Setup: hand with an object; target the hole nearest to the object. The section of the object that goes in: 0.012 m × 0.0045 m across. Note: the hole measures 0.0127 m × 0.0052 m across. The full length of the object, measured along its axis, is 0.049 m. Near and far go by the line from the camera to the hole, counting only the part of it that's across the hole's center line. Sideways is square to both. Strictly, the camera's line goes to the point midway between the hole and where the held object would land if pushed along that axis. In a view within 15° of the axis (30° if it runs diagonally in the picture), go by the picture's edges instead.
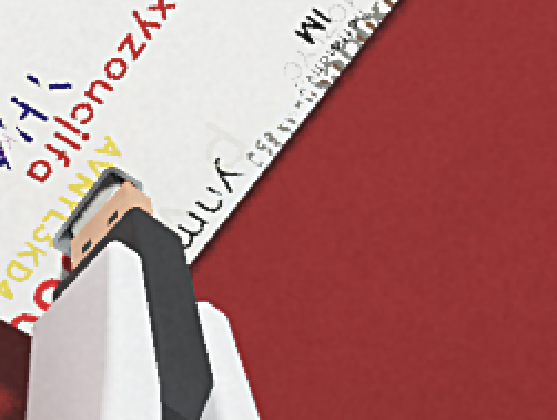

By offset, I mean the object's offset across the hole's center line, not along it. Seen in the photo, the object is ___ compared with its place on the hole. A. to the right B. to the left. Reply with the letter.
A
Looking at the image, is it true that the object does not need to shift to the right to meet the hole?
Yes
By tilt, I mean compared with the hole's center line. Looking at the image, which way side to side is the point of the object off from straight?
Right
